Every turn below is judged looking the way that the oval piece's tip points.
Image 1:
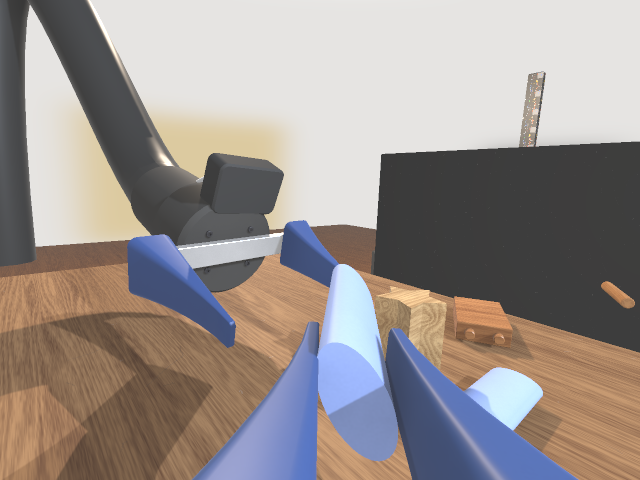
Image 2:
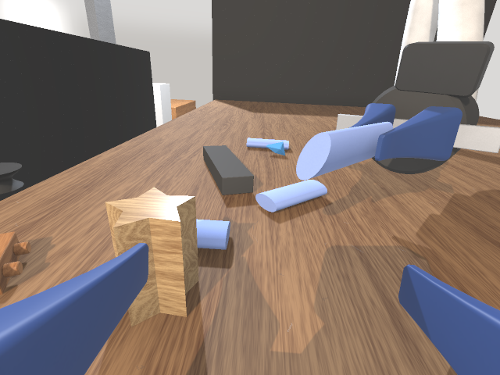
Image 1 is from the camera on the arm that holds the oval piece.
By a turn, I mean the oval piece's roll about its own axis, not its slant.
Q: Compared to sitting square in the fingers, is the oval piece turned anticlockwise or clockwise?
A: Anticlockwise
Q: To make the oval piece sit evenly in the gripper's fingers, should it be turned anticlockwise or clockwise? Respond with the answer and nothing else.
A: Clockwise
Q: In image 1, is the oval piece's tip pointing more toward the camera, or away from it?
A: Away
